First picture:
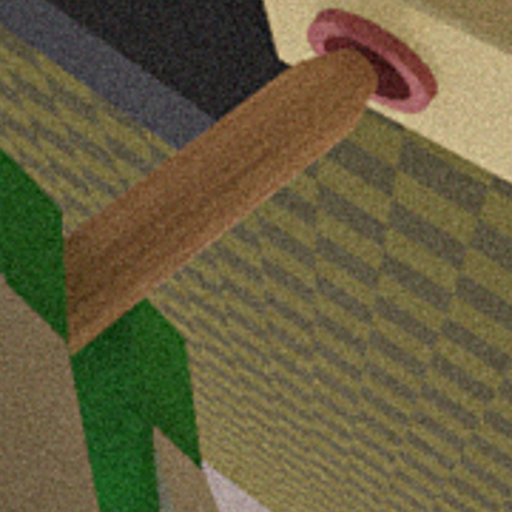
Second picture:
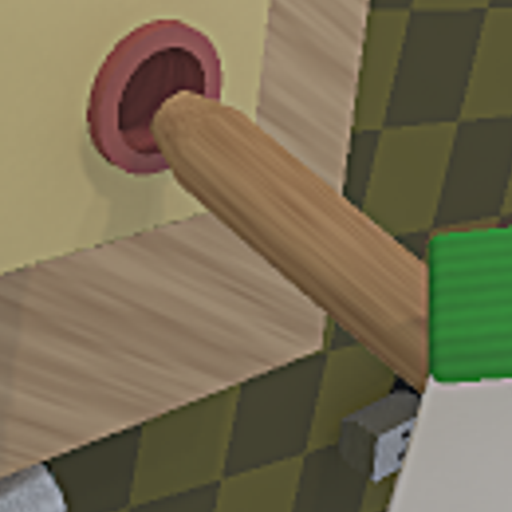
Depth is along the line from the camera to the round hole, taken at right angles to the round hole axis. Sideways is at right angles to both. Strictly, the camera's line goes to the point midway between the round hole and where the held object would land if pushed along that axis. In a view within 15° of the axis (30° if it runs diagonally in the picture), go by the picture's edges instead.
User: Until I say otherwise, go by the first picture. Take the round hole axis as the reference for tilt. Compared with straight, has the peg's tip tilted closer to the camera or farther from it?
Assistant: Farther from the camera.
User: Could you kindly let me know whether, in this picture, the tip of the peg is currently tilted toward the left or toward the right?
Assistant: The tip is tilted toward the right.
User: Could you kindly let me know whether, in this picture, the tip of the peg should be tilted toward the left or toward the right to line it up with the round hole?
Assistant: The tip should be tilted toward the left.
